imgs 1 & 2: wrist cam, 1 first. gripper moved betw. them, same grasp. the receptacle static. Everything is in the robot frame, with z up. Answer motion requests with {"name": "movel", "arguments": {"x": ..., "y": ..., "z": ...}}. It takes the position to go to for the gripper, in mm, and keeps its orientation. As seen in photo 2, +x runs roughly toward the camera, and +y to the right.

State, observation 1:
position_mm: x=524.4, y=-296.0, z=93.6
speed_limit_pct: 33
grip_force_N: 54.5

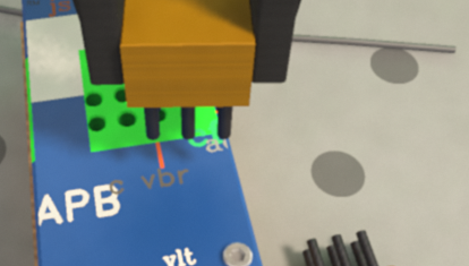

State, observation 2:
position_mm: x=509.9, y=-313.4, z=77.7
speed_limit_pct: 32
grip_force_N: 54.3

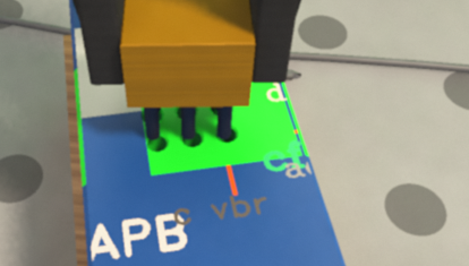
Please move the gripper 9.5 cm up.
{"name": "movel", "arguments": {"x": 509.9, "y": -313.4, "z": 172.7}}
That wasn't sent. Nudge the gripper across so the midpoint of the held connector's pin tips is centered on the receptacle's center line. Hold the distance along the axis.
{"name": "movel", "arguments": {"x": 510.3, "y": -313.2, "z": 77.7}}
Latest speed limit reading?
32%
